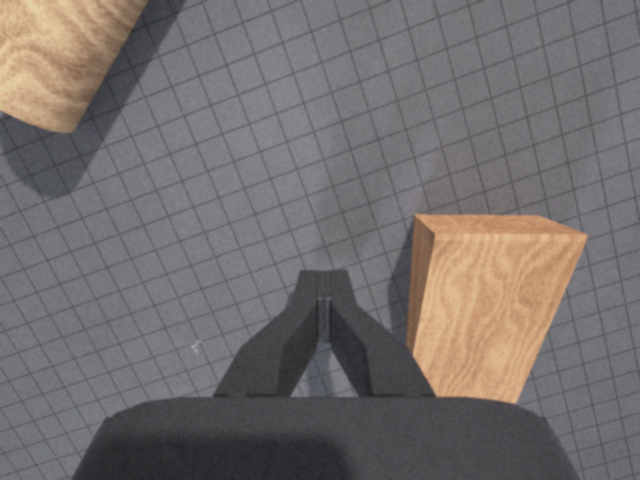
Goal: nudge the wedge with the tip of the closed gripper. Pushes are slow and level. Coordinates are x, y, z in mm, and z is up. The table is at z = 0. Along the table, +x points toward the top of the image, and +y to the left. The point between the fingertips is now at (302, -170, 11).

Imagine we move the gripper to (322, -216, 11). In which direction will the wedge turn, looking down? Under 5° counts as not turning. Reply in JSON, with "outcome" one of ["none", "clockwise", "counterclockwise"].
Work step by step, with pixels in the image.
The push goes from (323, 291) to (467, 235).
In the image, it goes mostly right.
The center of mass is at (478, 296).
The push's line passes above the center of mass.
Pushing right, above the center of mass, turns it clockwise.
Answer: {"outcome": "clockwise"}

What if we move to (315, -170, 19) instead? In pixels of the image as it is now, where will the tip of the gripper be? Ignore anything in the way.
(323, 262)

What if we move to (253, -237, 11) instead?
(508, 417)

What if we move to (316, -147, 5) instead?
(256, 247)
